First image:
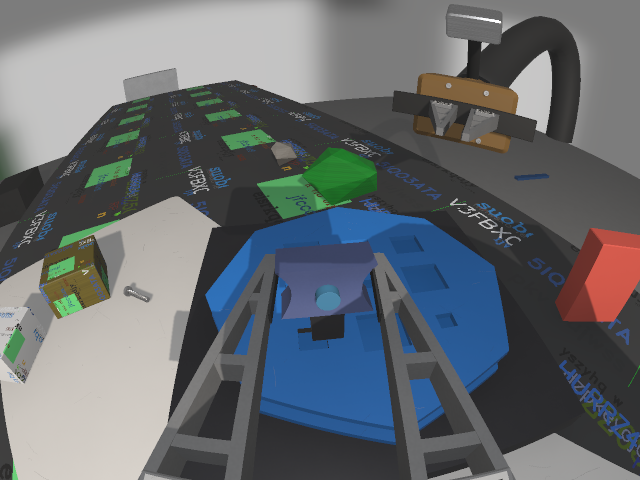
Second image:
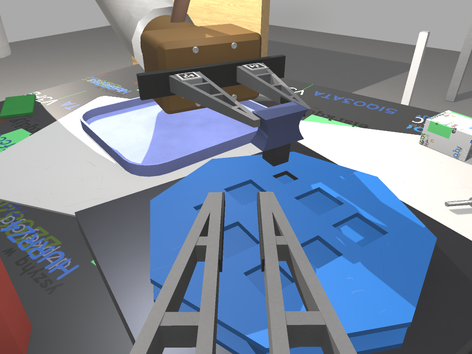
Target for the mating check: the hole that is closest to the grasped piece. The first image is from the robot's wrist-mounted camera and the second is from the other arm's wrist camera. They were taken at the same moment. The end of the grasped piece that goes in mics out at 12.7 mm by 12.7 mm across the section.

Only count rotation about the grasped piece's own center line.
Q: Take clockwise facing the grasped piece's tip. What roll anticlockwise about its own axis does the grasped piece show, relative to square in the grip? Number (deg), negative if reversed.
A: -6
